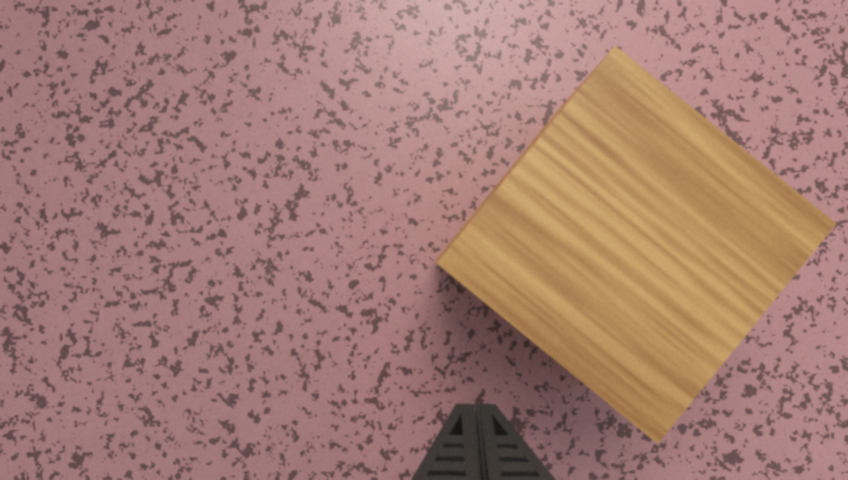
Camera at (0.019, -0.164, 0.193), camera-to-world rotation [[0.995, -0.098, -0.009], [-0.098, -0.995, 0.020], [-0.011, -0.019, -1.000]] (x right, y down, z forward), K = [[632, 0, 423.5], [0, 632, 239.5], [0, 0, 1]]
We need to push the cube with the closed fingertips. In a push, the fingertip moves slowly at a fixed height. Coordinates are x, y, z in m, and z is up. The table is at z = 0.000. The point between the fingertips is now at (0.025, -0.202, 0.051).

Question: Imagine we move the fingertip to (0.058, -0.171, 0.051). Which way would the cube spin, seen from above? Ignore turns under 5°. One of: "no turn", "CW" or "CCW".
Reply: no turn

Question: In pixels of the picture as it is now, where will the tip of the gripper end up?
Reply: (611, 267)

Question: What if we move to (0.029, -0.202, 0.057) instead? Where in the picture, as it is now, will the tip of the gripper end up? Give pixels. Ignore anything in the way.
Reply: (494, 425)

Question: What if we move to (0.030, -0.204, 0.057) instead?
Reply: (505, 437)

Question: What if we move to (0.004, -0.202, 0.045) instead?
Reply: (382, 424)

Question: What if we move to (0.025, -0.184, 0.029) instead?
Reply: (461, 327)

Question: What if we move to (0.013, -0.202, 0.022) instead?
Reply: (425, 397)

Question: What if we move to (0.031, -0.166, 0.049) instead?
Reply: (488, 258)
